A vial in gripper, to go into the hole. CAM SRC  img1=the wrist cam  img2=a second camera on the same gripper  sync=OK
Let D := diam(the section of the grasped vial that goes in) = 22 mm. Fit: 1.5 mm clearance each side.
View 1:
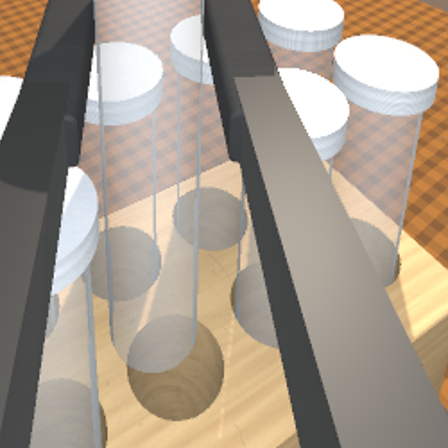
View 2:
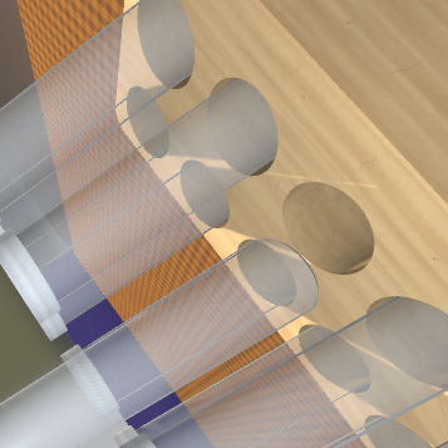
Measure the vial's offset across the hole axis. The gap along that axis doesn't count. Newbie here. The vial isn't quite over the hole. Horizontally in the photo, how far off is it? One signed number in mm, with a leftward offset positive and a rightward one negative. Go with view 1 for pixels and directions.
+5.6 mm
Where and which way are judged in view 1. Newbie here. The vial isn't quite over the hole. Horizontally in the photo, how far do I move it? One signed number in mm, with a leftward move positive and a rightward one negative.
-5.6 mm
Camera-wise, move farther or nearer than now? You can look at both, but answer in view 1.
Nearer
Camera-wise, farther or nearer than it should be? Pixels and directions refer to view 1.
Farther
